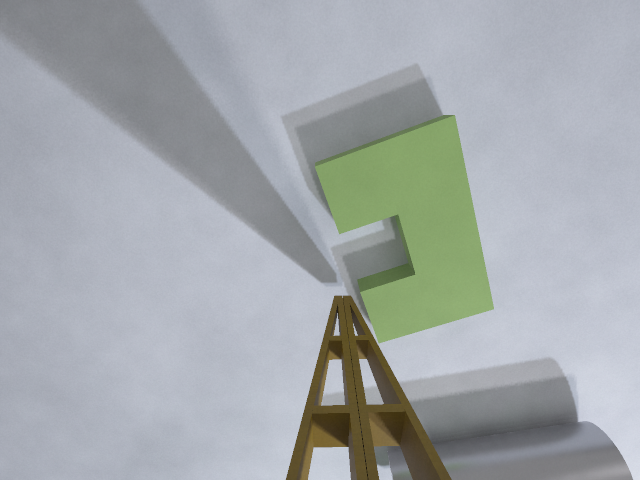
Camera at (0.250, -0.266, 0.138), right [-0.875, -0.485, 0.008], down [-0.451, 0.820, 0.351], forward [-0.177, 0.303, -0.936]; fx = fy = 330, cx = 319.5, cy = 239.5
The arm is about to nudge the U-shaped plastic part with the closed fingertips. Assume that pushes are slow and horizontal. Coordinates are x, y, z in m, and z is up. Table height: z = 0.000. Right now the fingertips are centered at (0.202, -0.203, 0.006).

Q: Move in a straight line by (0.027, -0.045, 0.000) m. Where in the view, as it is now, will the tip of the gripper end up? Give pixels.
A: (340, 186)

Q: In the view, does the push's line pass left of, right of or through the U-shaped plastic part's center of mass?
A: Left of it

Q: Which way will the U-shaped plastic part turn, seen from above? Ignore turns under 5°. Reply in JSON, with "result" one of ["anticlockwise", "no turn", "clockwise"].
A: {"result": "clockwise"}
